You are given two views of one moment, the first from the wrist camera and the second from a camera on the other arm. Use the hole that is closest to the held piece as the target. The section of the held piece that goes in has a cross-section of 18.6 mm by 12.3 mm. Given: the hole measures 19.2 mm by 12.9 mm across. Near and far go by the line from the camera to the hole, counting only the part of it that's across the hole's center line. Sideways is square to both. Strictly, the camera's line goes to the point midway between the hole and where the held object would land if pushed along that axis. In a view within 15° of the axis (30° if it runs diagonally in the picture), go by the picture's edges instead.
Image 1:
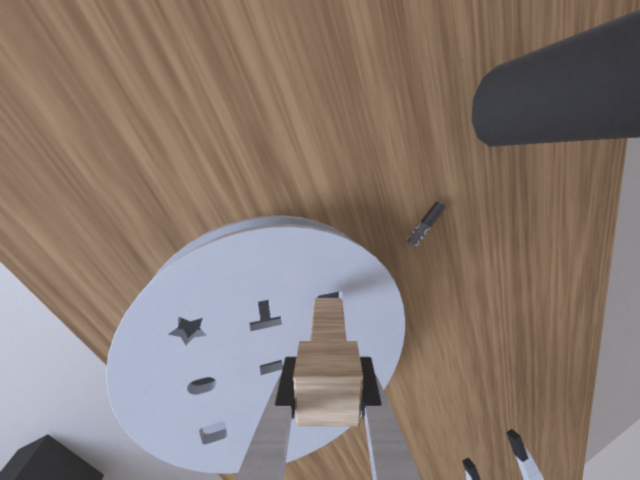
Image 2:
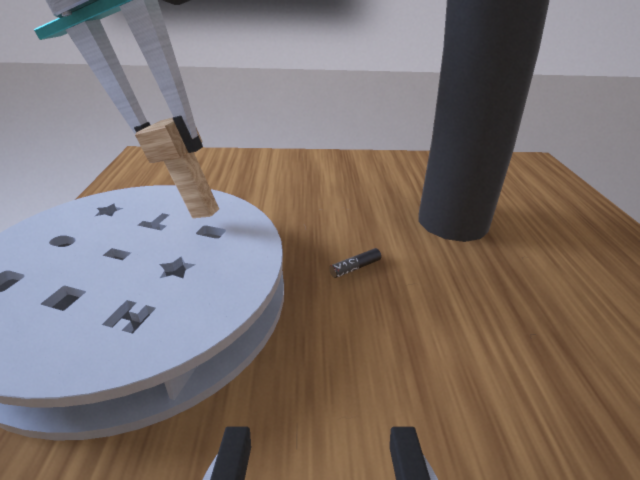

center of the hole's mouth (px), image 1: (329, 301)
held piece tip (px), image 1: (328, 306)
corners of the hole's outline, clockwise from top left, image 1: (316, 295), (342, 290), (342, 306), (317, 311)
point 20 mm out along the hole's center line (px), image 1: (339, 317)
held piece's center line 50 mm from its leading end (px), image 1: (328, 369)
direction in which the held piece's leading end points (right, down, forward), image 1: [0.00, -0.31, 0.95]
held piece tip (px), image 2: (205, 213)
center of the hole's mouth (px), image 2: (211, 231)
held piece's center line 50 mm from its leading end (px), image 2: (174, 147)
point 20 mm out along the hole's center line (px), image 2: (207, 208)
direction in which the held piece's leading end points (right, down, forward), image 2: [0.27, 0.83, 0.48]
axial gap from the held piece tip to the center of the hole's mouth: 12.0 mm
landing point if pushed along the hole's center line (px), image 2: (208, 227)
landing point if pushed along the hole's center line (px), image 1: (322, 296)

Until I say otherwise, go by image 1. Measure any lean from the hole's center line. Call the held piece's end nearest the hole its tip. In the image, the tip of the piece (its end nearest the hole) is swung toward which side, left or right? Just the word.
right

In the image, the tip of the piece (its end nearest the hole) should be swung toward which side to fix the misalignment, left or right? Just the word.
left

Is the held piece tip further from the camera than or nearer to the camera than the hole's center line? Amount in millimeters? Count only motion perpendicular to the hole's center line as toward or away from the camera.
nearer, 6.3 mm

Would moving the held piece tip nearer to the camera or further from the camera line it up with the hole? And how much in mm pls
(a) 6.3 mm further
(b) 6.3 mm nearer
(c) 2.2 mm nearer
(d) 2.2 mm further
a

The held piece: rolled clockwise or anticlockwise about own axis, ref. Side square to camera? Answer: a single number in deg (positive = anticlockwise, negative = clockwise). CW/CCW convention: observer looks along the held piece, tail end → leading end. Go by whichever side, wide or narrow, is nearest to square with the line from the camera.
0.0
